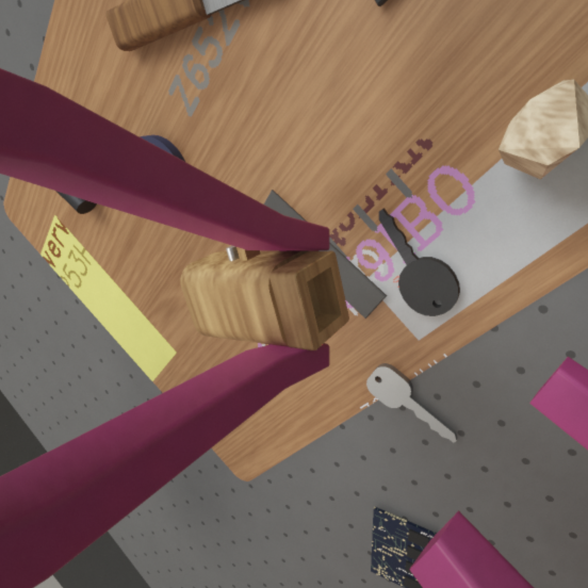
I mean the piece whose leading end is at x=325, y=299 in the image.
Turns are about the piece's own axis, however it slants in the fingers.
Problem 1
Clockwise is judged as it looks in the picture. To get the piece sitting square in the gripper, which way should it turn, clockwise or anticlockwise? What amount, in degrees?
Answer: 20.3° clockwise

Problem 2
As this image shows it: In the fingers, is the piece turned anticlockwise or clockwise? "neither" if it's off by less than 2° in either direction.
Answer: Anticlockwise

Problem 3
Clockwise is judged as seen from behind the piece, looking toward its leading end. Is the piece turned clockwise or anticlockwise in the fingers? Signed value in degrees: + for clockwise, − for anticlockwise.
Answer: 20.3
